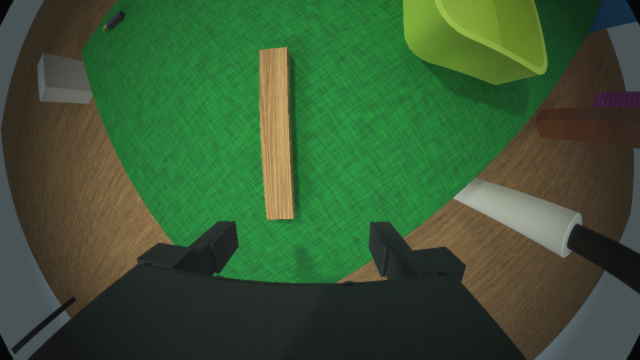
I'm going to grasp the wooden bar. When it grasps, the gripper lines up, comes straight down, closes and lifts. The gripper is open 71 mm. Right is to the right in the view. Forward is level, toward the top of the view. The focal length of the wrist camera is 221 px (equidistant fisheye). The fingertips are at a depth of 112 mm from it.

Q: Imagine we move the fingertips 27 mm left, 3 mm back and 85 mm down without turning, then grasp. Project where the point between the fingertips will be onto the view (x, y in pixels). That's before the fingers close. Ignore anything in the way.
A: [279, 198]

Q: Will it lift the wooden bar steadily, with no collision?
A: Yes

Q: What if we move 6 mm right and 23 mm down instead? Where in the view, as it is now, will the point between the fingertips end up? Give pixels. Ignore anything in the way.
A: [315, 220]

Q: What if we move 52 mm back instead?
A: [304, 308]
